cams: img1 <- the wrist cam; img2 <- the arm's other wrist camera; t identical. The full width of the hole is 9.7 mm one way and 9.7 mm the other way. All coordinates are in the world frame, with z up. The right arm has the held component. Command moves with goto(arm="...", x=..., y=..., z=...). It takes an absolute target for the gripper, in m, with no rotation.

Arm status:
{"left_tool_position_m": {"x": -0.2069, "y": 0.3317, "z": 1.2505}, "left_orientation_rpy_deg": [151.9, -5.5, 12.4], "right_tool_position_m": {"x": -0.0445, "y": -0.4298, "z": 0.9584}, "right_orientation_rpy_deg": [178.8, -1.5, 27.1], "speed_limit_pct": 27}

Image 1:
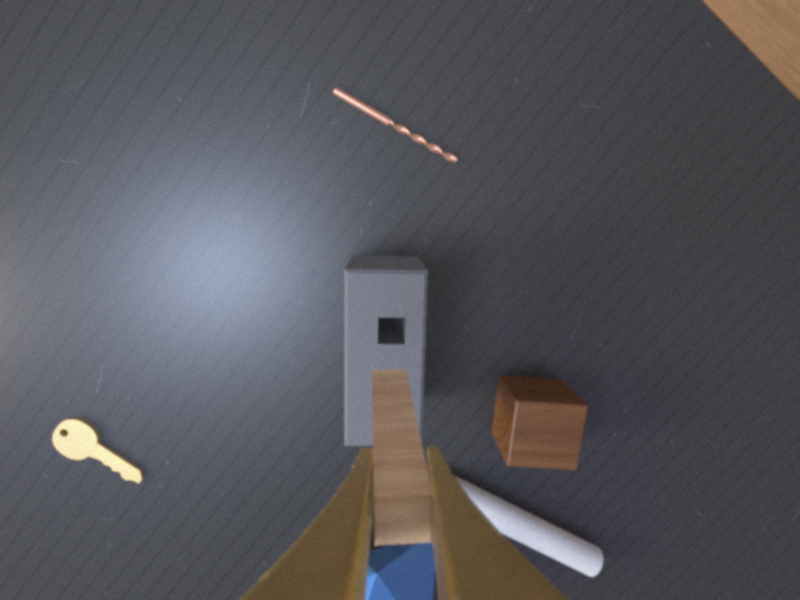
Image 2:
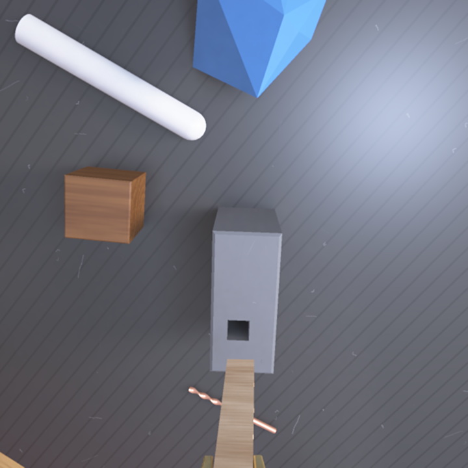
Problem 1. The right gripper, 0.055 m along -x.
goto(arm="right", x=-0.0995, y=-0.4298, z=0.9584)

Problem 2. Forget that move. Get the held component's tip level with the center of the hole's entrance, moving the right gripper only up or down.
goto(arm="right", x=-0.0445, y=-0.4298, z=0.9199)

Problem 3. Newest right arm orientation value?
[178.8, -1.5, 27.1]
